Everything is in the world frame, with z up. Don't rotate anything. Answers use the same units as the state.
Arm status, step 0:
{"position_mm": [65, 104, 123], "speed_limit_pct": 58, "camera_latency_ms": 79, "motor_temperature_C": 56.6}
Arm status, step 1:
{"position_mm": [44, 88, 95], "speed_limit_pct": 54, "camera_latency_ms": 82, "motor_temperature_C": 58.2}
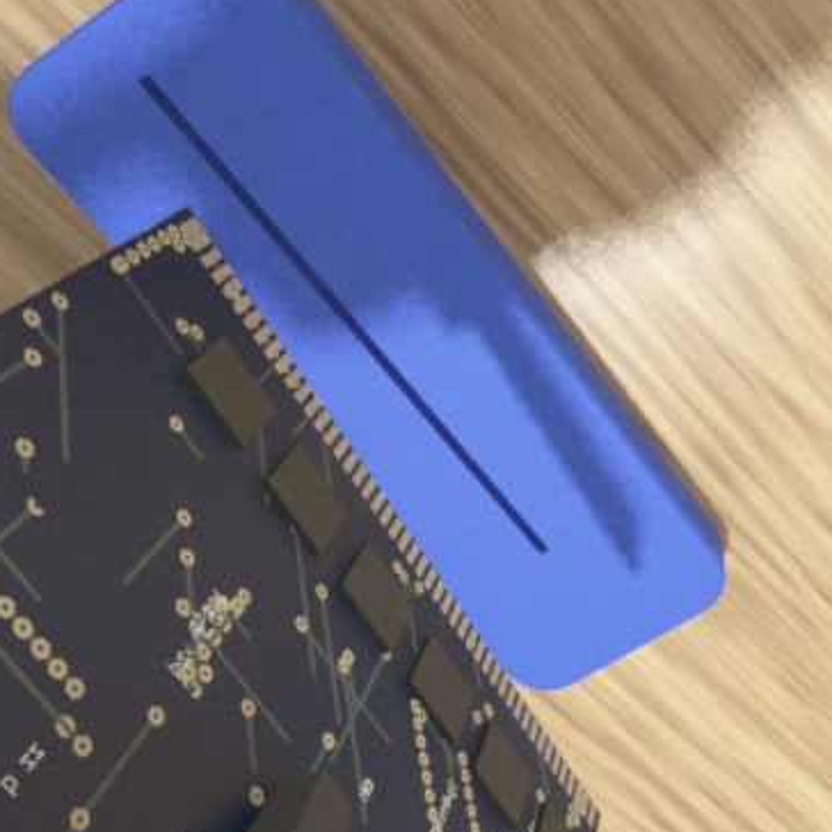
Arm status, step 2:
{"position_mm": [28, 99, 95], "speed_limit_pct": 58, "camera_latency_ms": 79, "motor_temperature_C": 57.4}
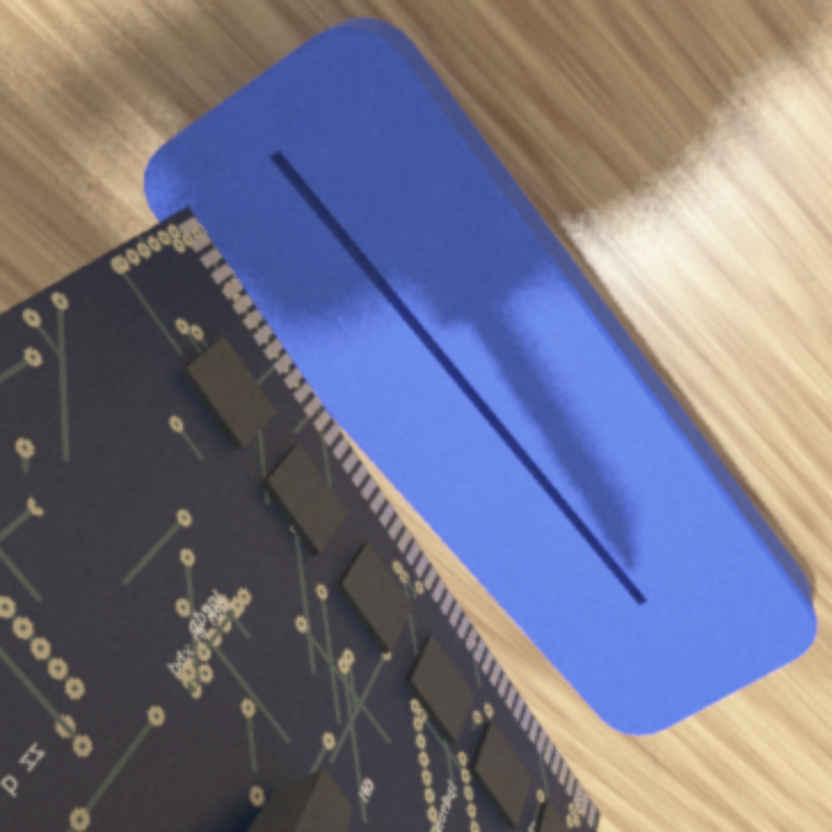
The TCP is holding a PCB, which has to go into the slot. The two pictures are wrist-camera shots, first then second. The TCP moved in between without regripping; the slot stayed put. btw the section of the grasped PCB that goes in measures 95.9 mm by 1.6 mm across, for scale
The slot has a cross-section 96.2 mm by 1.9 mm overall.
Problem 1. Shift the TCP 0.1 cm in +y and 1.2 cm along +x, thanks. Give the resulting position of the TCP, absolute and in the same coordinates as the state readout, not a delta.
[40, 100, 95]
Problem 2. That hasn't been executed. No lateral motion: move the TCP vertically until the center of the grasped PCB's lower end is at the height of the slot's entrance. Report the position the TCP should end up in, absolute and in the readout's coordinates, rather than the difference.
[28, 99, 50]
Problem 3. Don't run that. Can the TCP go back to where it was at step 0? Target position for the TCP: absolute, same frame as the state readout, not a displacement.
[65, 104, 123]
